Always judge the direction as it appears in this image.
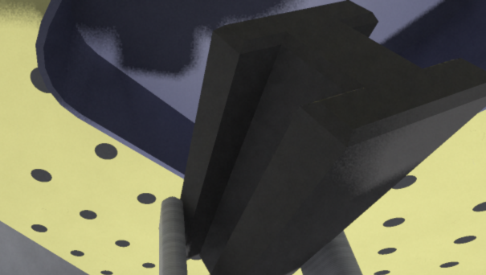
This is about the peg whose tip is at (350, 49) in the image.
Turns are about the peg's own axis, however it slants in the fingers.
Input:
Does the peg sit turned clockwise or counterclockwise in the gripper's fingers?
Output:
counterclockwise
